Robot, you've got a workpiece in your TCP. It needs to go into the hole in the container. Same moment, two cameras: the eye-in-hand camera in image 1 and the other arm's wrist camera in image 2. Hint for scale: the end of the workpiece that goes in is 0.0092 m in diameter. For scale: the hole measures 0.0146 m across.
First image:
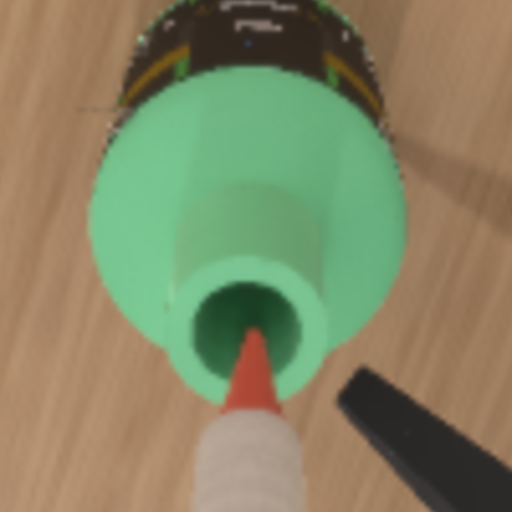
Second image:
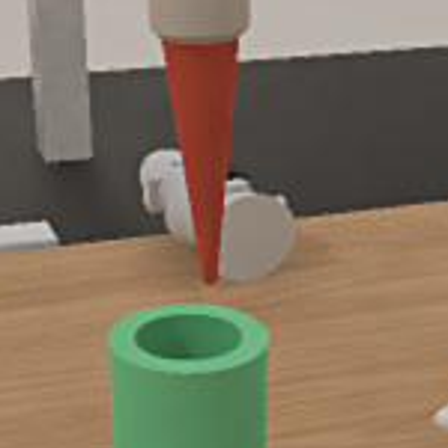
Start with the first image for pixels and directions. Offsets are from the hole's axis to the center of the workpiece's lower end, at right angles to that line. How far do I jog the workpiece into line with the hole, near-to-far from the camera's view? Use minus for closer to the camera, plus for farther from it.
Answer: +2.8 mm
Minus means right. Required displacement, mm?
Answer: 1.1 mm
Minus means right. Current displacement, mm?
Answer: -1.1 mm
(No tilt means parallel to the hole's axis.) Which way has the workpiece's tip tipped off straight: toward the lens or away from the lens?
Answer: Toward the lens, by 2°.
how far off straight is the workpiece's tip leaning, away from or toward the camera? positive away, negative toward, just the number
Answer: -2°
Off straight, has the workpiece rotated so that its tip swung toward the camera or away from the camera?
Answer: Toward the camera
